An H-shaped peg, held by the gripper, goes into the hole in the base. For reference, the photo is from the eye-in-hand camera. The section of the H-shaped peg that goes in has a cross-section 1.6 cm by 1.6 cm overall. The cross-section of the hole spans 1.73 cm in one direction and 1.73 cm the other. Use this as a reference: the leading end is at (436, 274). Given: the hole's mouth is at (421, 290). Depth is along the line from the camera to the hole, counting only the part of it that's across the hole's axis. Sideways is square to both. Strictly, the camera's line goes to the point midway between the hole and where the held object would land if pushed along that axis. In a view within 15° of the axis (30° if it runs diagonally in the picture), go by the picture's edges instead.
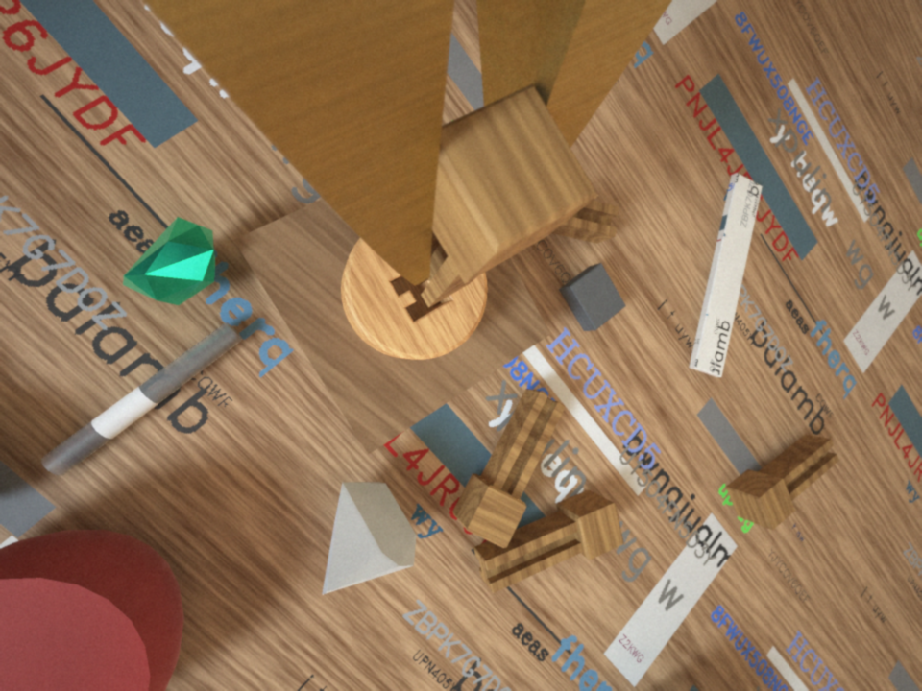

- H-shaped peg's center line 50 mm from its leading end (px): (478, 216)
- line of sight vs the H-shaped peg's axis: 18.1°
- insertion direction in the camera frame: [-0.31, 0.01, 0.95]
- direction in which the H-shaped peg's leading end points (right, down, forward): [-0.24, 0.10, 0.97]
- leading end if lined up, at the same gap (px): (439, 280)
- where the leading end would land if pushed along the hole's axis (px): (418, 285)
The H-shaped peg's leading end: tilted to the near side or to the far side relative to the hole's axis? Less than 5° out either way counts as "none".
none
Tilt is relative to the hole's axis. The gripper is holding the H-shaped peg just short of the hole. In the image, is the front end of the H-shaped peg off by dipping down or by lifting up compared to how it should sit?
down
